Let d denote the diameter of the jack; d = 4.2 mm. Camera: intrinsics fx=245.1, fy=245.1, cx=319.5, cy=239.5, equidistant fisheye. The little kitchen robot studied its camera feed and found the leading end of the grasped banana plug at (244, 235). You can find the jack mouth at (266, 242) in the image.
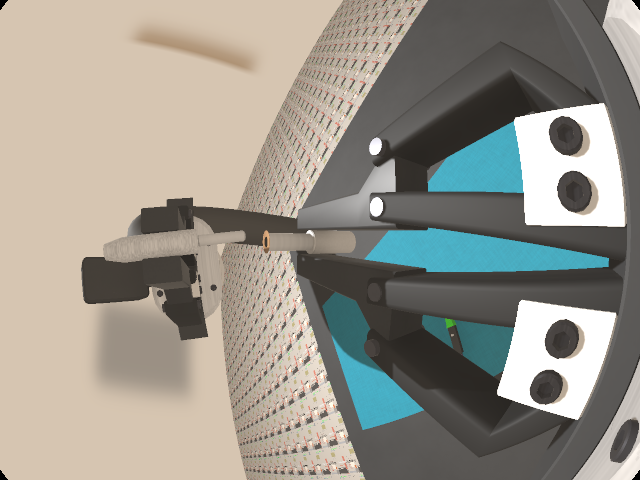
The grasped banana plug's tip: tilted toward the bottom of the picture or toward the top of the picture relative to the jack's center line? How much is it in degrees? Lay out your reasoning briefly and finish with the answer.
Tip at (244, 235)
50 mm back along its center line: (111, 251)
If it were straight, that would be at (112, 234)
The difference has a component of 16.5 px toward the bottom of the picture
At about 2.95 px/mm, that's 16.5 / 2.95 = 5.6 mm
Its rear end leans asin(5.6 / 50) = 6° that way, so its tip points toward the top of the picture
Answer: 6 degrees up

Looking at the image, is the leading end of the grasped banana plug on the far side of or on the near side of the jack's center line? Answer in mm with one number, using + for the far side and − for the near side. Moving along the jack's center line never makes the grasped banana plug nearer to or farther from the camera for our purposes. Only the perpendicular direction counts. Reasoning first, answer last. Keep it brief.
Tip at (244, 235), jack at (266, 242)
Gap along the axis ≈ 9.1 mm
Pushed straight in, it lands at (267, 235)
Its miss has a component of 1.6 px to the near side
Scale that way ≈ 0.78 px/mm
Offset = 1.6 / 0.78 = 2.1 mm
Answer: -2.1

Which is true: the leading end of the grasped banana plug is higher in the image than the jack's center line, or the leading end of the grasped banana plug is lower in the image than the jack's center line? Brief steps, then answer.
Tip at (244, 235), jack at (266, 242)
Gap along the axis ≈ 9.1 mm
Pushed straight in, it lands at (267, 235)
Its miss has a component of 6.1 px toward the top of the picture
Scale that way ≈ 2.58 px/mm
Offset = 6.1 / 2.58 = 2.4 mm
Answer: Higher
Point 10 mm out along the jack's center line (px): (241, 242)
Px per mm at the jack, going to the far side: 0.8
